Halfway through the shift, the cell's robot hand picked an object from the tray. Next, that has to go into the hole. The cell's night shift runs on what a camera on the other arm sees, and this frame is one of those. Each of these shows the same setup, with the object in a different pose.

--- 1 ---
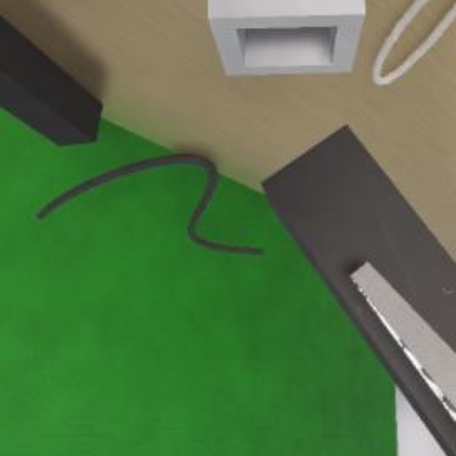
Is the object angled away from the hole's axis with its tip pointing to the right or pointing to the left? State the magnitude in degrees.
34° left
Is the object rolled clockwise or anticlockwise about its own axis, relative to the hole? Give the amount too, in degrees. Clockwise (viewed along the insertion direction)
0°
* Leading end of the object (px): [304, 166]
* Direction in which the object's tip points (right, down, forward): [-0.57, -0.78, 0.25]
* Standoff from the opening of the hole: 29 mm

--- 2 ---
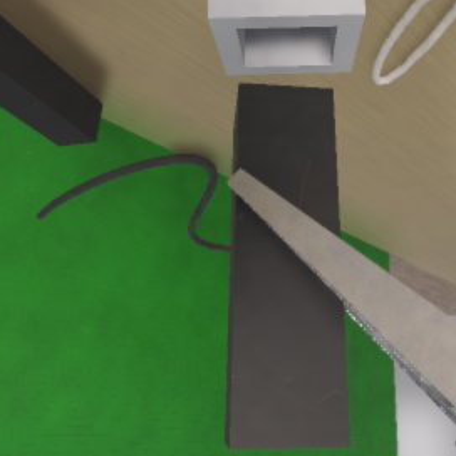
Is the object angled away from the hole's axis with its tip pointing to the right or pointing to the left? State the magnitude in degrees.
0°
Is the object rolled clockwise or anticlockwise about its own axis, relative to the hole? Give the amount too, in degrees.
9° clockwise
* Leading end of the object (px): [280, 108]
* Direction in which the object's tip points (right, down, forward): [-0.01, -0.92, 0.39]
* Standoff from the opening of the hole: 12 mm

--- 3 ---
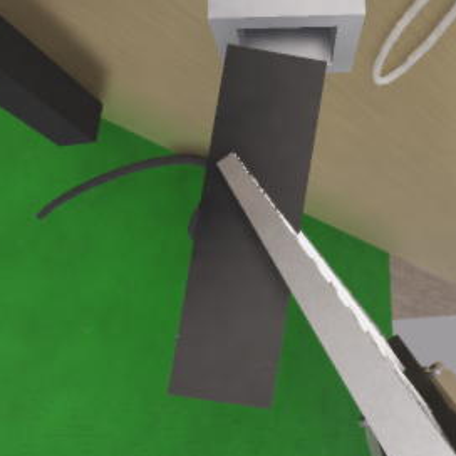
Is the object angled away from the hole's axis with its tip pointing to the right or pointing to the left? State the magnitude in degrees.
10° right
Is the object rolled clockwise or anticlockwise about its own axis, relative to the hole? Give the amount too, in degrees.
5° clockwise
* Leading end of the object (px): [275, 64]
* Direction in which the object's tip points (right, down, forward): [0.16, -0.99, 0.06]
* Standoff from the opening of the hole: 4 mm

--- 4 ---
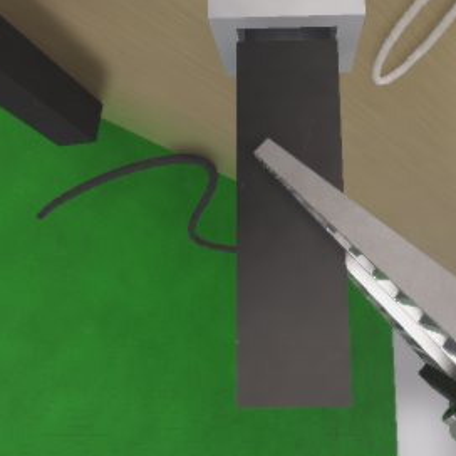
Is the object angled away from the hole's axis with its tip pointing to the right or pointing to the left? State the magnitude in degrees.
0°
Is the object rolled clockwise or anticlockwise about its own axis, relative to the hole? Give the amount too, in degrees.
0°
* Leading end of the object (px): [287, 59]
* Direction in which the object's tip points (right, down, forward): [-0.02, -0.98, 0.21]
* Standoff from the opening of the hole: 3 mm

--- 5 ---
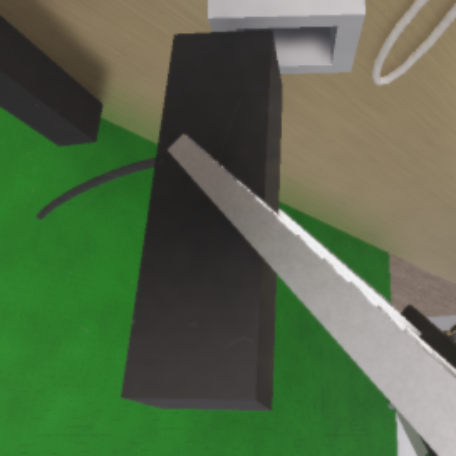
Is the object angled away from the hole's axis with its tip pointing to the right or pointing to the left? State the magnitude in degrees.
3° right
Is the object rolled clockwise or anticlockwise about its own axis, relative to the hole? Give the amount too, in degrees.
5° anticlockwise
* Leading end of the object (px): [231, 62]
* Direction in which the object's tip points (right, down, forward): [0.03, -0.89, 0.46]
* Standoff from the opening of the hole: 3 mm
